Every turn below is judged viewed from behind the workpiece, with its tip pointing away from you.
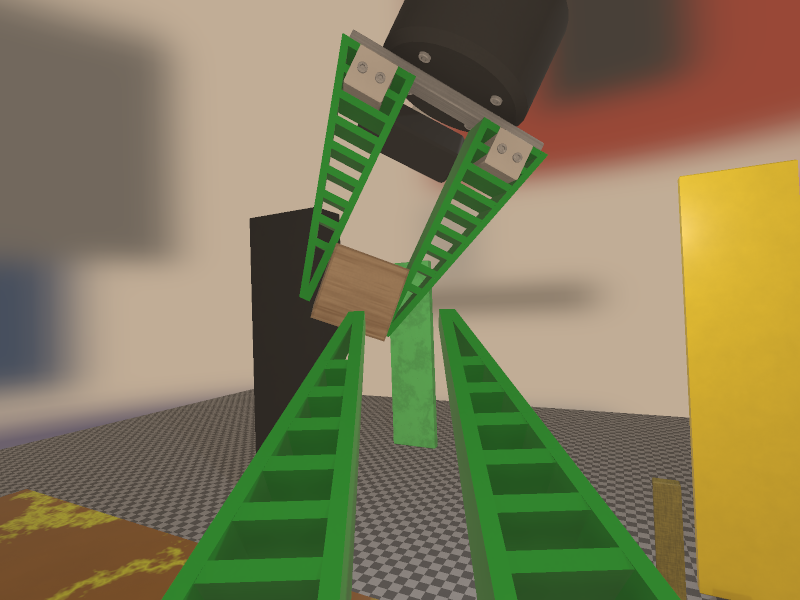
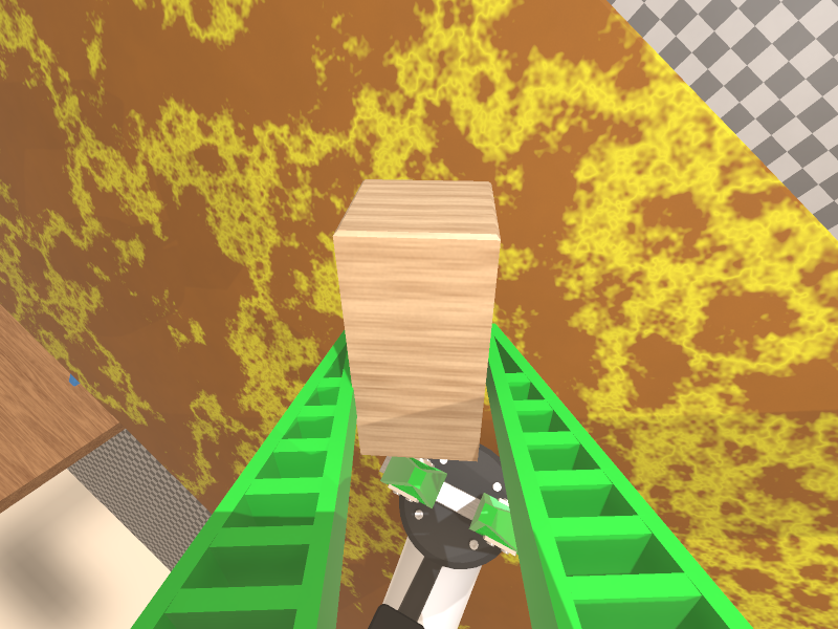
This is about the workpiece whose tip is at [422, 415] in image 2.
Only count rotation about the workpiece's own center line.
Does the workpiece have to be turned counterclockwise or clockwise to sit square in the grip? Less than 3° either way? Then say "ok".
counterclockwise
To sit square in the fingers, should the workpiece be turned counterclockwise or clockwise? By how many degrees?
counterclockwise, 6°
